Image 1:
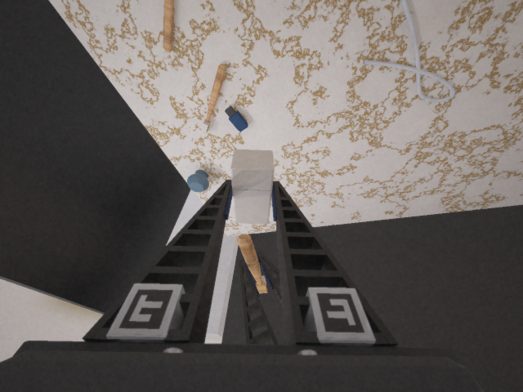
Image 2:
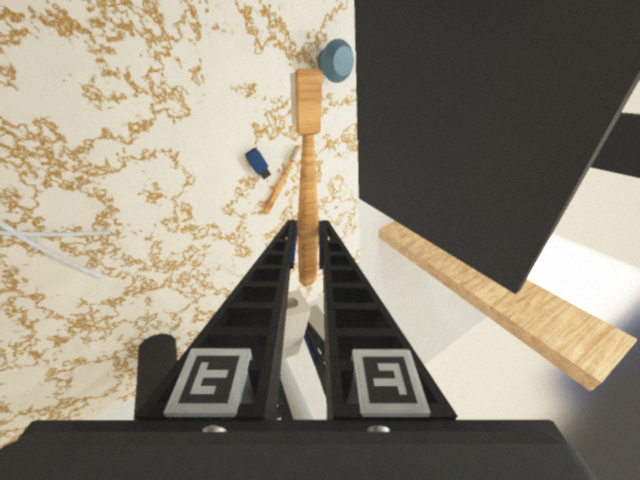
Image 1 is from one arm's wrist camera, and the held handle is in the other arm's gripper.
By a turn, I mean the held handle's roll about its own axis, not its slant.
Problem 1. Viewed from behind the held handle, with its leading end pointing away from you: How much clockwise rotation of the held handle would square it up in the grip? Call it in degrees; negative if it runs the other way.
24
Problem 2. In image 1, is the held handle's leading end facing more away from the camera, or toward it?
Toward
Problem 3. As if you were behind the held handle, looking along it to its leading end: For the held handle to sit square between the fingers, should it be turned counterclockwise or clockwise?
Clockwise
